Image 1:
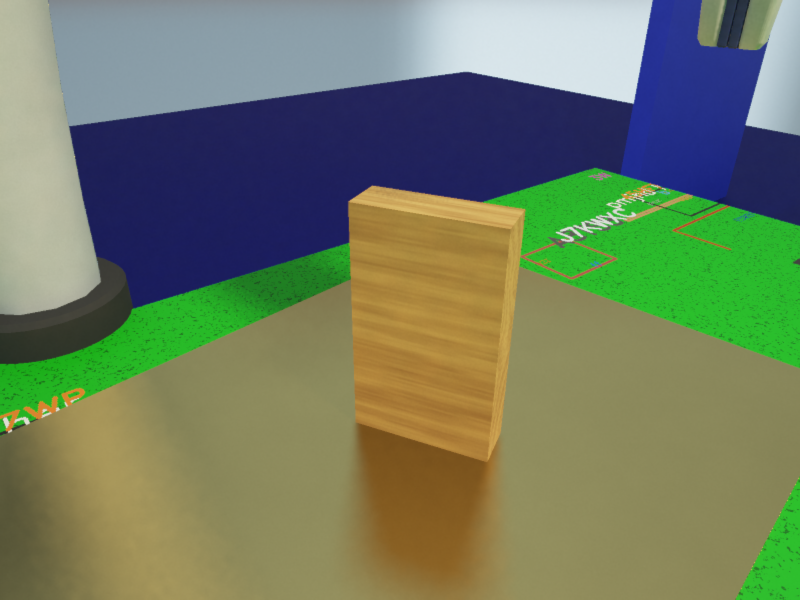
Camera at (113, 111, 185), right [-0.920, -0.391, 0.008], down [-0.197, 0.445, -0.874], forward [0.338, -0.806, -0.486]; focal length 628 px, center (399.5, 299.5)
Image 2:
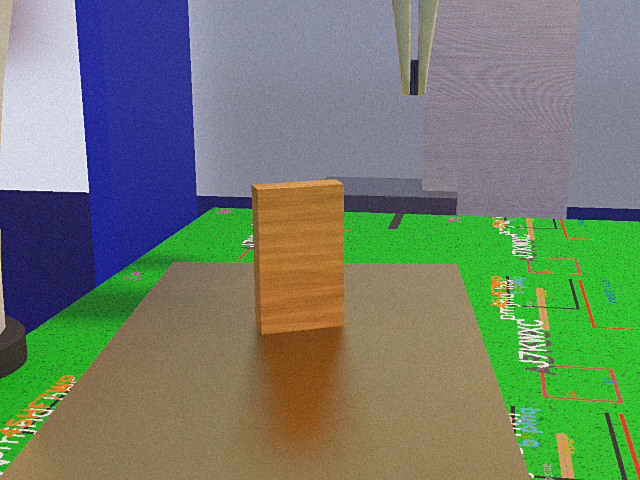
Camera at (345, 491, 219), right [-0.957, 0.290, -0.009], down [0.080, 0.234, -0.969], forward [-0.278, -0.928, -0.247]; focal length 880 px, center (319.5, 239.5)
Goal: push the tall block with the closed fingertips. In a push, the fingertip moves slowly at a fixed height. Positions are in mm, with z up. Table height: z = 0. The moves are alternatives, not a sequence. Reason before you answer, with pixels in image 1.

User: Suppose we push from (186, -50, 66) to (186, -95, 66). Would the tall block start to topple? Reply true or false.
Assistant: Center of mass: (431, 327)
Path: (385, 354) to (433, 295)
The push is 66 mm up, and the edge of the base is 10 mm past the center of mass.
Tipping takes table friction over about 0.2, and most tables have more.
Answer: true

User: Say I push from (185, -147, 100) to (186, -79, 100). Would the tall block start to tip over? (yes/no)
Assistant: Center of mass: (431, 327)
Path: (479, 175) to (421, 230)
The push is 100 mm up, and the edge of the base is 10 mm past the center of mass.
Tipping takes table friction over about 0.1, and most tables have more.
Answer: yes
